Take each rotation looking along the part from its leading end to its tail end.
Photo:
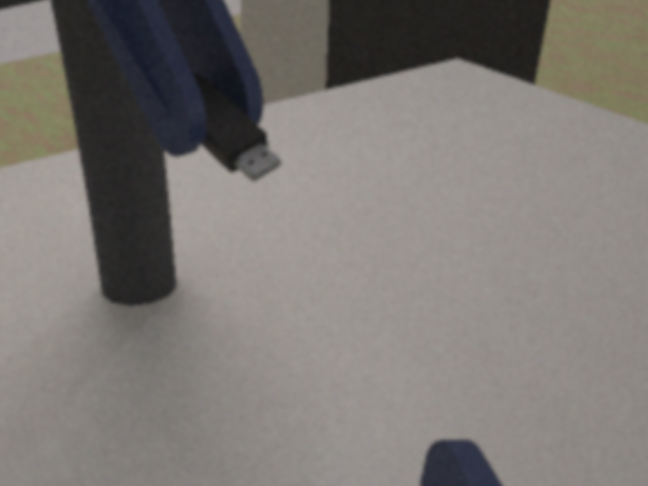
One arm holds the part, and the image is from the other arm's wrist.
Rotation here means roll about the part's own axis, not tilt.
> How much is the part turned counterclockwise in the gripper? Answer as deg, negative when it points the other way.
+16
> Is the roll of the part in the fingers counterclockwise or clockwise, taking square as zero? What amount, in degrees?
counterclockwise, 16°
